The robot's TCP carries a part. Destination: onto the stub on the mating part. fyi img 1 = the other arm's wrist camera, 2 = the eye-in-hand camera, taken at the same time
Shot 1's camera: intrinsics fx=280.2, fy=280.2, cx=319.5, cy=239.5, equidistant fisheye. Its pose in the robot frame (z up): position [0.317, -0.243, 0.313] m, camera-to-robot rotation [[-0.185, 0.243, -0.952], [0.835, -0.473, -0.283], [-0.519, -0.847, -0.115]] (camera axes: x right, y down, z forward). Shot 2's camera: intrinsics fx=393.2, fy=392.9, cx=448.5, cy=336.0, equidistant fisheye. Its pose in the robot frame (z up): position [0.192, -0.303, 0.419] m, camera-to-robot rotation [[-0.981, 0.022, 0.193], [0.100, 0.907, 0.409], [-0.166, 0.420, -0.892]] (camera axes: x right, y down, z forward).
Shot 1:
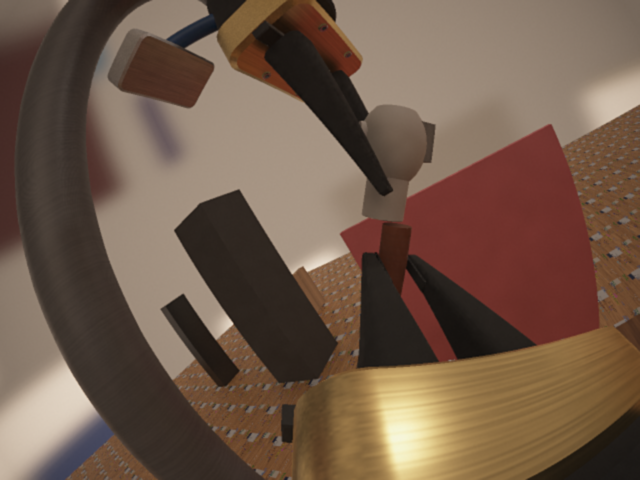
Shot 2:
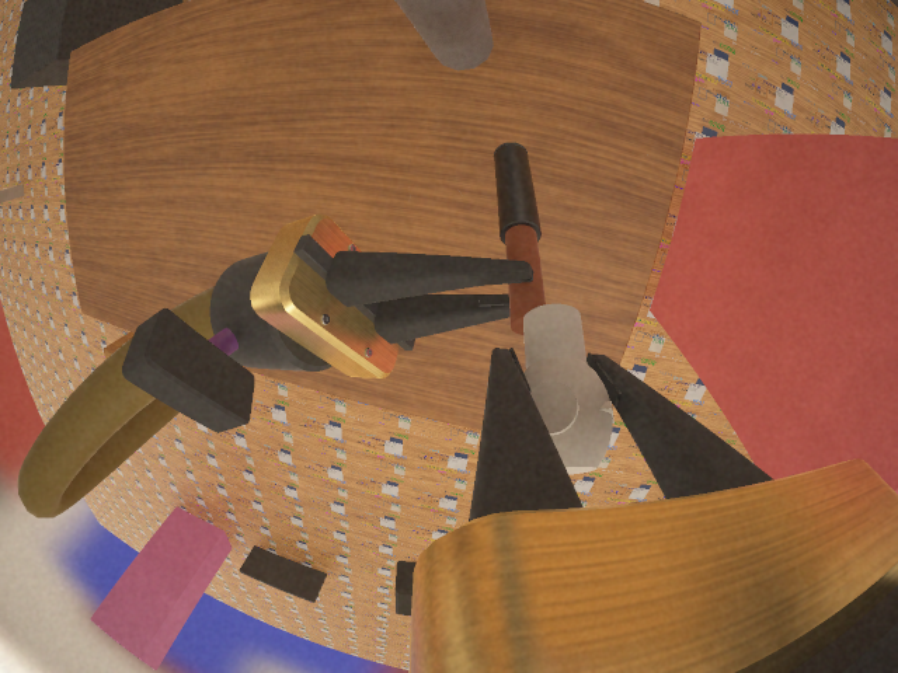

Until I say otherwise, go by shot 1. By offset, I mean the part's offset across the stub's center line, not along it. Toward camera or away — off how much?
7 mm away from the camera.
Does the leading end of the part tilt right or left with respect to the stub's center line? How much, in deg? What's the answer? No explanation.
Left, 2.8°
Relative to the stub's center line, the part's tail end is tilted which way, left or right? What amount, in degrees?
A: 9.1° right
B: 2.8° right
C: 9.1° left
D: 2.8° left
B
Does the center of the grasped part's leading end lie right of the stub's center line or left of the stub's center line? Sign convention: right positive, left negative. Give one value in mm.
-8
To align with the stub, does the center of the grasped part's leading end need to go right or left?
Right
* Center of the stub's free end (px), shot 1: (397, 225)
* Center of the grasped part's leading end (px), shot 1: (382, 217)
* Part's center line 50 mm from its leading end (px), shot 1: (395, 116)
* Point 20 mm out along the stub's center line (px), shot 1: (402, 181)
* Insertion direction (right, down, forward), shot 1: [-0.08, 0.97, 0.22]
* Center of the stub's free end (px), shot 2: (529, 325)
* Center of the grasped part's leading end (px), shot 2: (551, 318)
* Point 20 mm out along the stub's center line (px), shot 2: (532, 375)
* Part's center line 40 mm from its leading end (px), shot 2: (561, 431)
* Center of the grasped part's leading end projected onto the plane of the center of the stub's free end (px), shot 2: (551, 314)
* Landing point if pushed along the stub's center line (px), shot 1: (381, 221)
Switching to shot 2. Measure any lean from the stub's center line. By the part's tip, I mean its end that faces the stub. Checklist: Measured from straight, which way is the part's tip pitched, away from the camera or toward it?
The tip is pitched 2.7° toward the camera.
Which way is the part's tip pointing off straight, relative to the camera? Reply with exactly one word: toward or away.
toward
